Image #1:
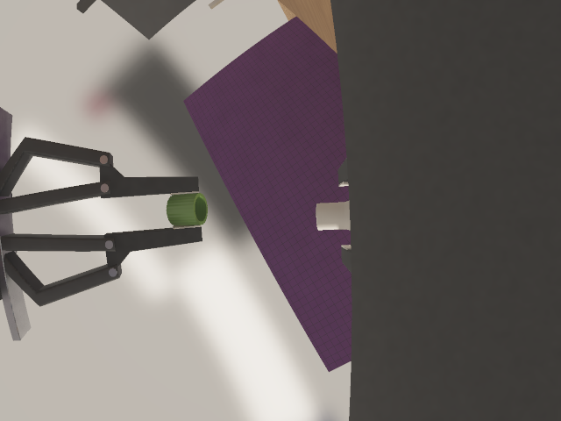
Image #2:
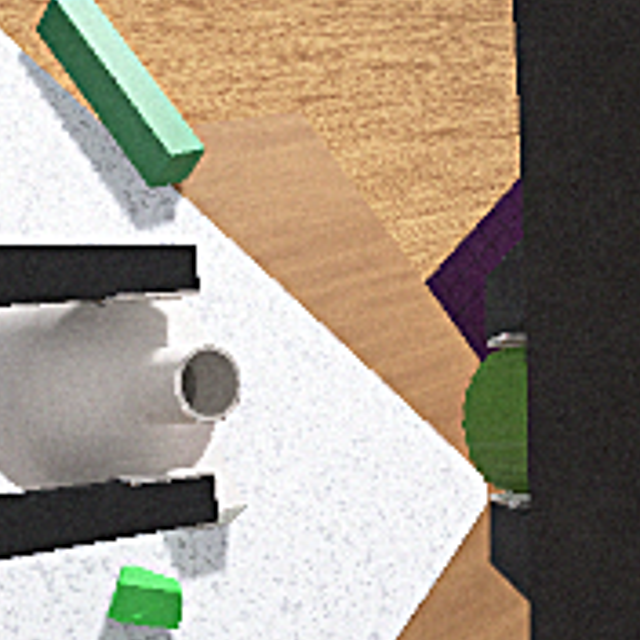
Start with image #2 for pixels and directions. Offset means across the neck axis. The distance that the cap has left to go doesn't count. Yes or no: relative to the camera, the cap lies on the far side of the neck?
Yes
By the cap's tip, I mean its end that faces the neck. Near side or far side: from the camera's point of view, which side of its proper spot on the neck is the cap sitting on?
Far side
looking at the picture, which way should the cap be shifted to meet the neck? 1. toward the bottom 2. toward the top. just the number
2
